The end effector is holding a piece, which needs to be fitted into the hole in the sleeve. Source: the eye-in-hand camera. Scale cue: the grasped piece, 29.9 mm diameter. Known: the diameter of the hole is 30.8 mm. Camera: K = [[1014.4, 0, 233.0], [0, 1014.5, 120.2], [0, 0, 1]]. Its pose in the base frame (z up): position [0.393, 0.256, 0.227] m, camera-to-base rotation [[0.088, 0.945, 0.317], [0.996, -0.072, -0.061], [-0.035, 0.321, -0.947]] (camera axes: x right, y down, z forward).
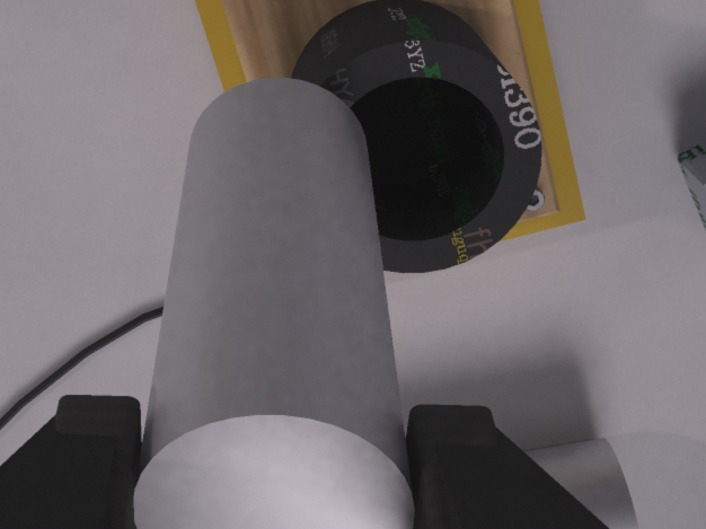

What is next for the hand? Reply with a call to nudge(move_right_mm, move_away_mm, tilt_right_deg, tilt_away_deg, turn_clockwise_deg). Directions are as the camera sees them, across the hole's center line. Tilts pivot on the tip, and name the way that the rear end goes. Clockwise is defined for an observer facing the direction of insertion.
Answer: nudge(22.9, 9.1, 3, -11, 0)

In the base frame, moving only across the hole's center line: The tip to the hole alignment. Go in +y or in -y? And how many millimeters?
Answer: +y, 23.9 mm

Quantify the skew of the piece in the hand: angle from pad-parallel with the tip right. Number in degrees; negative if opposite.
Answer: 2

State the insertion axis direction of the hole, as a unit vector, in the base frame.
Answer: [0.00, 0.00, -1.00]

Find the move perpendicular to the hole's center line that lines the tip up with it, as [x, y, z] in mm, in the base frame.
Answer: [5.9, 23.9, 0.0]

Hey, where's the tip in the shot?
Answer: (277, 156)

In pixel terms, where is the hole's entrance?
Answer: (415, 161)

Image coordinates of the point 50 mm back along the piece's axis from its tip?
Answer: (274, 370)

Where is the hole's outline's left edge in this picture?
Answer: (329, 178)

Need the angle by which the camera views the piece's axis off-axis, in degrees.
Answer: 32°

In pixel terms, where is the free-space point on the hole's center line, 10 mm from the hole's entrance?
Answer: (423, 182)

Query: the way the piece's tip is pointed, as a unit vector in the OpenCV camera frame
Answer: [0.05, -0.50, 0.86]

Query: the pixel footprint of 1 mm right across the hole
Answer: 5.8

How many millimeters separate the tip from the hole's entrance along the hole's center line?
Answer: 8.5 mm

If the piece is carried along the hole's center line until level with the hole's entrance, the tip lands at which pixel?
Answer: (277, 139)

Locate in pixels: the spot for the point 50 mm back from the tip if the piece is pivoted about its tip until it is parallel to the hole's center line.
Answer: (280, 303)
